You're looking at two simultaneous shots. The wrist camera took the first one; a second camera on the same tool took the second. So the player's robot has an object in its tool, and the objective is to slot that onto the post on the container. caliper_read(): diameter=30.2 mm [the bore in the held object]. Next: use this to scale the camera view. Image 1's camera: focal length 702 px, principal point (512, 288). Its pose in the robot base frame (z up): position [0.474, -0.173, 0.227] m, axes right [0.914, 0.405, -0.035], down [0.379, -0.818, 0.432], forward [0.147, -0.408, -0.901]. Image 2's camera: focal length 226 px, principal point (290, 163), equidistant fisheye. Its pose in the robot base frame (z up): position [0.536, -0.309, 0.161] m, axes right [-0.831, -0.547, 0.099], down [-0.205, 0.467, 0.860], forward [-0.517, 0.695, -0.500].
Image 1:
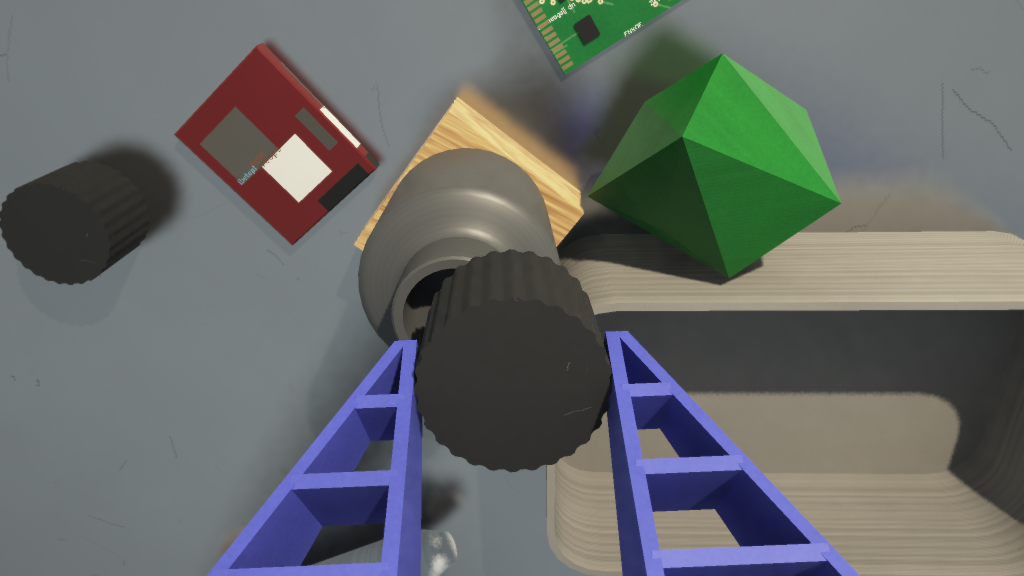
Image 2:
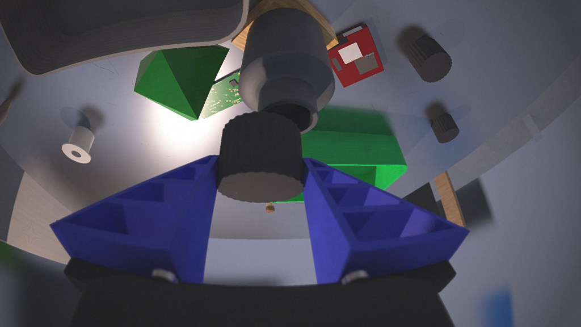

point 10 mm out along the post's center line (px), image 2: (288, 138)

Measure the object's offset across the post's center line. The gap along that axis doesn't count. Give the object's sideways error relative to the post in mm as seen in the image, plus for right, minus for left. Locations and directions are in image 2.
-11.9 mm

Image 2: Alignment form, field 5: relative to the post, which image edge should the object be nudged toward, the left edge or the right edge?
Right edge
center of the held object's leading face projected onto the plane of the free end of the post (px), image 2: (262, 120)

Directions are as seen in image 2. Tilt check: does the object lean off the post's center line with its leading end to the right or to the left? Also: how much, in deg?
0°
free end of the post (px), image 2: (287, 120)
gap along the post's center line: 0.0087 m
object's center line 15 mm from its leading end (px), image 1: (512, 362)
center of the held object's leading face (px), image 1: (510, 328)
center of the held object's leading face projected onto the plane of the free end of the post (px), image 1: (510, 311)
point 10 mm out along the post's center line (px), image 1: (453, 338)
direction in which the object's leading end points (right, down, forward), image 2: [-0.03, -0.89, 0.45]
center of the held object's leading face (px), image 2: (261, 136)
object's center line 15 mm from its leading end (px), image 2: (260, 167)
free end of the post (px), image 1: (456, 318)

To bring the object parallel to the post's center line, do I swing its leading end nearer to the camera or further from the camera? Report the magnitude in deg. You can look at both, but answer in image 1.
0°
